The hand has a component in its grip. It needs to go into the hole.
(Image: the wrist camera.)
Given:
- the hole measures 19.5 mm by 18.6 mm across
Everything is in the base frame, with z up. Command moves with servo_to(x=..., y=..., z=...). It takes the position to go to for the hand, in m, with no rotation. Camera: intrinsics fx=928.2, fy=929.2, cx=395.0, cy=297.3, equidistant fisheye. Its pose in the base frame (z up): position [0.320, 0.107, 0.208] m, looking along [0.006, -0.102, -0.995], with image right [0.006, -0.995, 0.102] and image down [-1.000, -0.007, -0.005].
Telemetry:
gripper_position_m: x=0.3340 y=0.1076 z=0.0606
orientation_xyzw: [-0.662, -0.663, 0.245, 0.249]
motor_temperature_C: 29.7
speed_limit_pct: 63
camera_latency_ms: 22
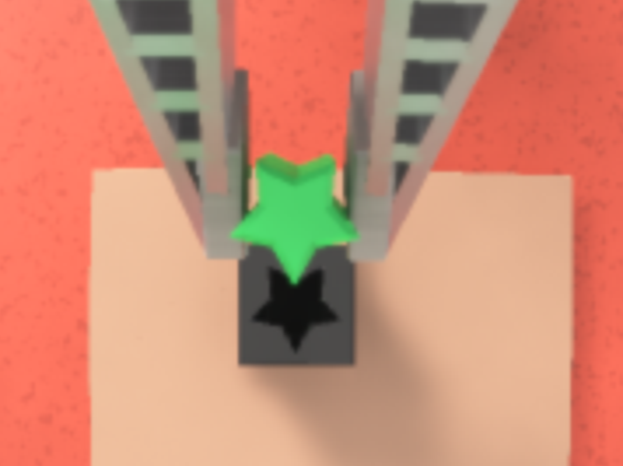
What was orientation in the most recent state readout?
[-0.662, -0.663, 0.245, 0.249]

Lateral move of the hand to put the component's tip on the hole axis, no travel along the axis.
servo_to(x=0.3134, y=0.1081, z=0.0606)
